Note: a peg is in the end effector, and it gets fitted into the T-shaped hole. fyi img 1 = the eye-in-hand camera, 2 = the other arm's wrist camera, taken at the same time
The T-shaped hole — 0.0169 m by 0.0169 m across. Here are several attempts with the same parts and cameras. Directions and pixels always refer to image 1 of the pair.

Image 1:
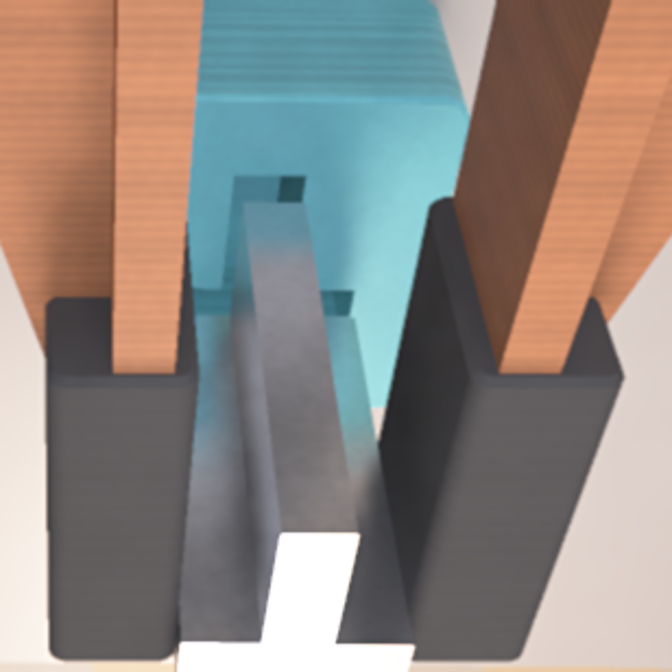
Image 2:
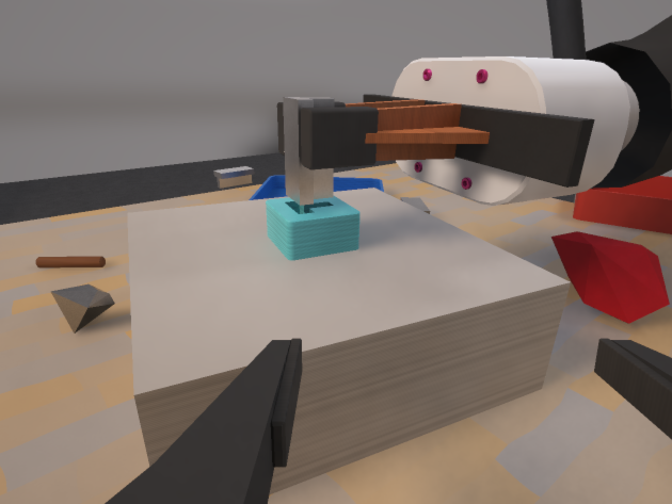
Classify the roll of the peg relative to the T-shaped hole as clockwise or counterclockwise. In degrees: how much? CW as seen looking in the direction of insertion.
0°
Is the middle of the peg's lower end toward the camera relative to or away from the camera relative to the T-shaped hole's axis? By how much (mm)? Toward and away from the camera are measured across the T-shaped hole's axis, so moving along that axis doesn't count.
0 mm
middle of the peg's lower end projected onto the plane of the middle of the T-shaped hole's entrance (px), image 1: (259,267)

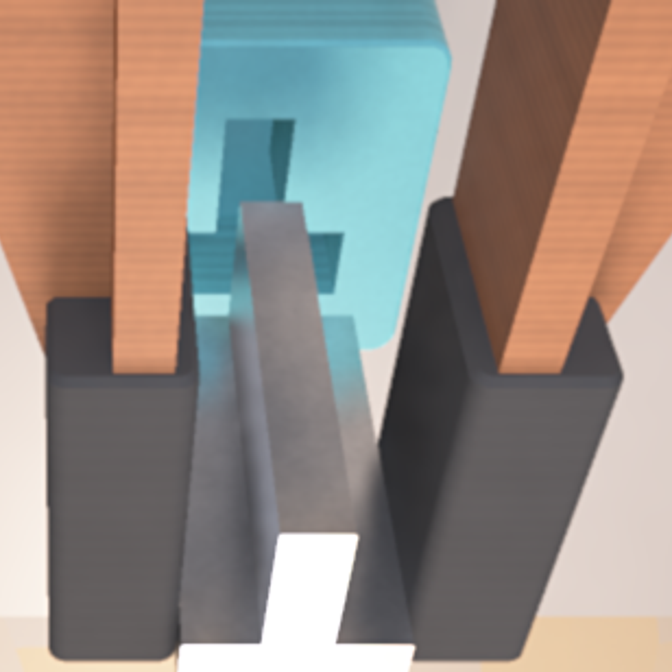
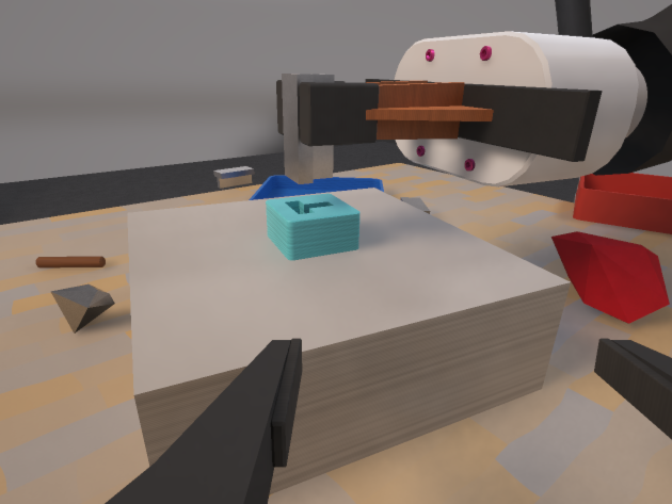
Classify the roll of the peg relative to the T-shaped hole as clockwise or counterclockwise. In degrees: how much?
0°
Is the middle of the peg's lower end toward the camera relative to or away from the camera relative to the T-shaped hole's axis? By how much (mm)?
0 mm
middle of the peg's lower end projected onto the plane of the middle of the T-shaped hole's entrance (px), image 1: (250,211)

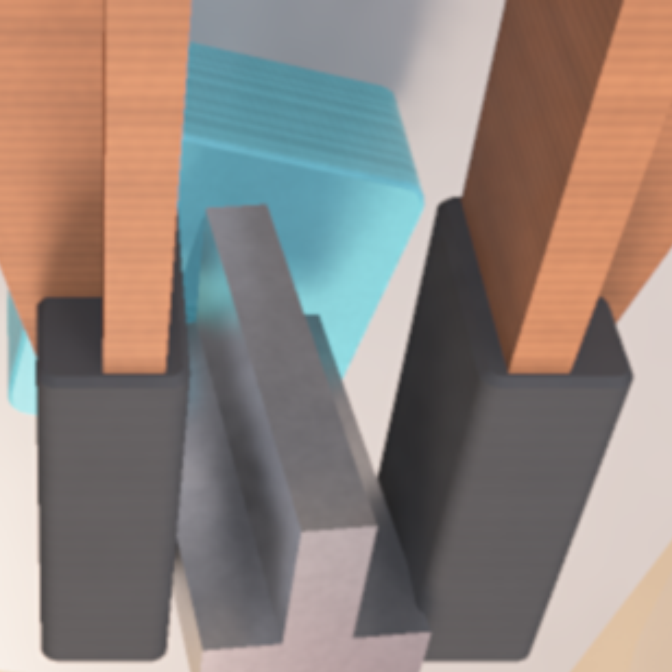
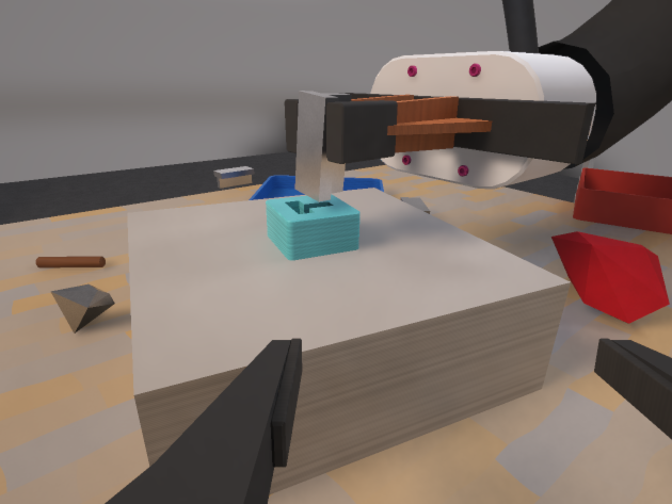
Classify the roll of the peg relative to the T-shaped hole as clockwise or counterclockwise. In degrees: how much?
counterclockwise, 13°
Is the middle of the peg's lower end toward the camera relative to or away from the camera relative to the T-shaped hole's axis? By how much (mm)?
toward, 5 mm
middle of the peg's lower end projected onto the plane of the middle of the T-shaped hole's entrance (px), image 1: (222,259)

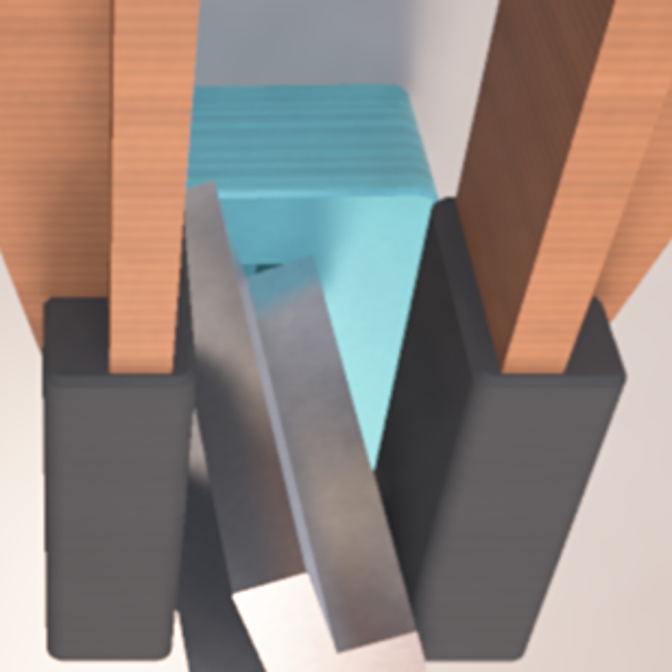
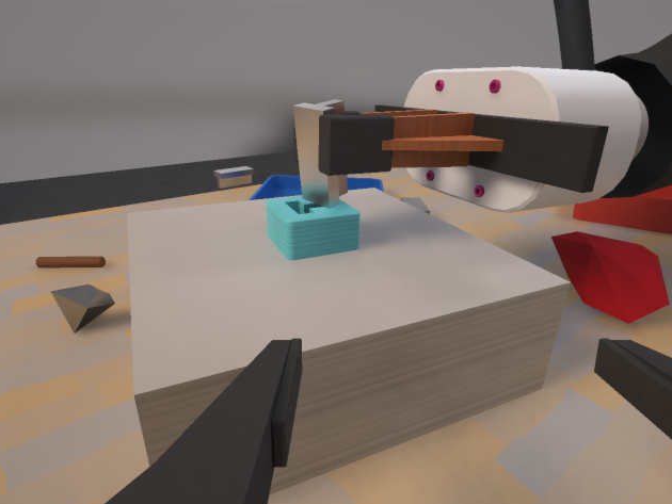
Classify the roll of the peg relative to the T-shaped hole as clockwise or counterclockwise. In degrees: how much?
counterclockwise, 20°
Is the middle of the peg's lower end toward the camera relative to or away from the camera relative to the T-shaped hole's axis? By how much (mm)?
toward, 10 mm
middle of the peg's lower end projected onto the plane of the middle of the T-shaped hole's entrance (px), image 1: (207,254)
